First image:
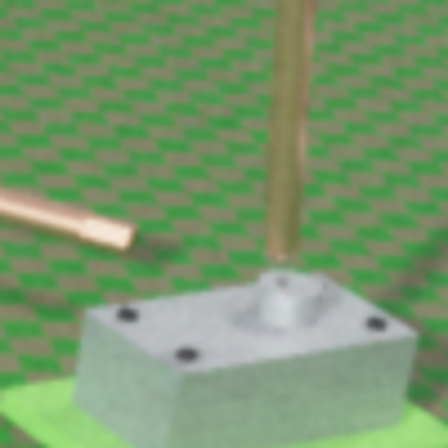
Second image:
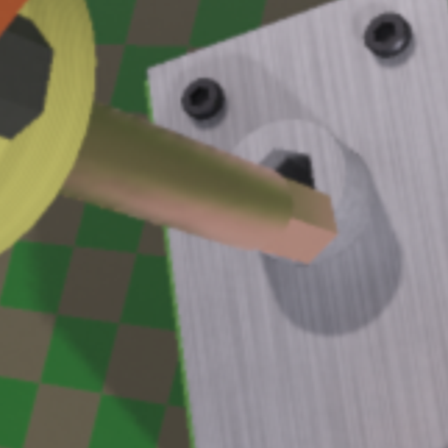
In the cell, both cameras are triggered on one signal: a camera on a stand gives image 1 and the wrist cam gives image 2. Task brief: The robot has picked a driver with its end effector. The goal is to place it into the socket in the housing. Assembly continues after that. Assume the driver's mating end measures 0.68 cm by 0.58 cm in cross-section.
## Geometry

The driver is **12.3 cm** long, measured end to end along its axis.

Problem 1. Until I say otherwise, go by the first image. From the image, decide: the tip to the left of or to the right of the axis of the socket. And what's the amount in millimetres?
3.1 mm left
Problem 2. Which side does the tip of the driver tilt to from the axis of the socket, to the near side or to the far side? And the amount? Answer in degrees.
6° to the far side
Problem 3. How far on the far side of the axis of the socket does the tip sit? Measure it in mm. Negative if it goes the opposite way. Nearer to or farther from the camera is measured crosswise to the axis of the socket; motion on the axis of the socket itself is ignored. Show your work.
The first image: tip at (280, 250), socket at (292, 283)
The second image: tip at (301, 225), socket at (280, 183)
Let g be the gap along the axis, d the offset away from the first image's camera, and s the offset to the right in the first image
s ≈ -3.1 mm
In the first image it looks 5.5 mm out along the axis: 0.93 g + 0.37 d = 5.5
In the second image it looks -3.5 mm out along the axis: 0.51 g + 0.85 d + 0.12 s = -3.5
Solving: g = 9.7 mm, d = -9.5 mm
Final answer: -9.5
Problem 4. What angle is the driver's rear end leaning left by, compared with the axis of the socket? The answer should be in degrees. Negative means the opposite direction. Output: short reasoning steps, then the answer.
Tip at (280, 250)
30 mm back along its center line: (289, 94)
If it were straight, that would be at (311, 90)
The difference has a component of 20.3 px left
At about 5.78 px/mm, that's 20.3 / 5.78 = 3.5 mm
Its rear end leans asin(3.5 / 30) = 7° that way, so its tip points right
Final answer: 7
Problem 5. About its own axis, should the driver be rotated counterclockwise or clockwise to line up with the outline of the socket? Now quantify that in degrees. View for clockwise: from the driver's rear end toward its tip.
0°
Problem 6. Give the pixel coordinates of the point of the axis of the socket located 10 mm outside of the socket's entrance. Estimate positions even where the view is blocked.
(302, 232)
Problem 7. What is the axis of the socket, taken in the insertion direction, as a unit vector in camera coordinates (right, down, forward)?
[-0.08, 0.85, 0.53]
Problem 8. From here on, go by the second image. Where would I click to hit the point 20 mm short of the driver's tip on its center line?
(195, 188)
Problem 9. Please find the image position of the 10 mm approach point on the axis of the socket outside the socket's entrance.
(229, 148)
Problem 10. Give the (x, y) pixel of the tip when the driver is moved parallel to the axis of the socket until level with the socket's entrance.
(349, 257)
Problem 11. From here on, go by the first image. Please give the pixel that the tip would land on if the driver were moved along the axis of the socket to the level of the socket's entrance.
(271, 300)
